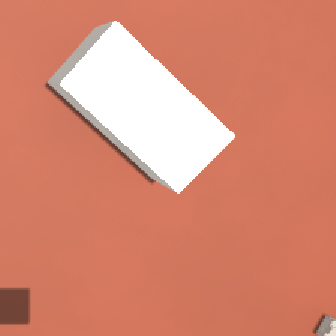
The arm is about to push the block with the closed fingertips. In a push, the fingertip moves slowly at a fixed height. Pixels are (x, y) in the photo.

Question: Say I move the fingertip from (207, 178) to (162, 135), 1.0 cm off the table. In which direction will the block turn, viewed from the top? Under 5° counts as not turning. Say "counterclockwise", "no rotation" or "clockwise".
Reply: no rotation
